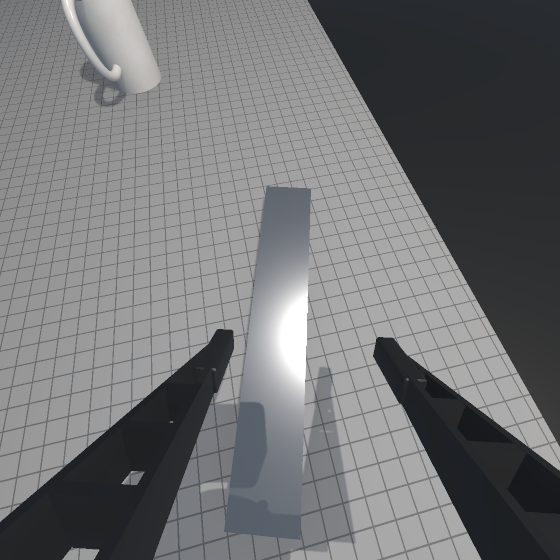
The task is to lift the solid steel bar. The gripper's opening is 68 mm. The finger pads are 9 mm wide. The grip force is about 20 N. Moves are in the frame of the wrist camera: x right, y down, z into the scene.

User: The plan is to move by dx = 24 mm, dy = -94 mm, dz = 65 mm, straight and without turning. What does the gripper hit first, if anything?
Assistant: Nothing

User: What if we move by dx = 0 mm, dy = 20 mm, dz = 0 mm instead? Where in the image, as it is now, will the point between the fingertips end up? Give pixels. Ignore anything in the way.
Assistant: (303, 385)

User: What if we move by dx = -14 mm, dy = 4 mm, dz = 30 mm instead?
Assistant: (276, 336)

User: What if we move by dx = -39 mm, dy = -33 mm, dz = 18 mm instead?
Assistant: (230, 276)

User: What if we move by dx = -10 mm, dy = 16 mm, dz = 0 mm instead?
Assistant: (282, 376)
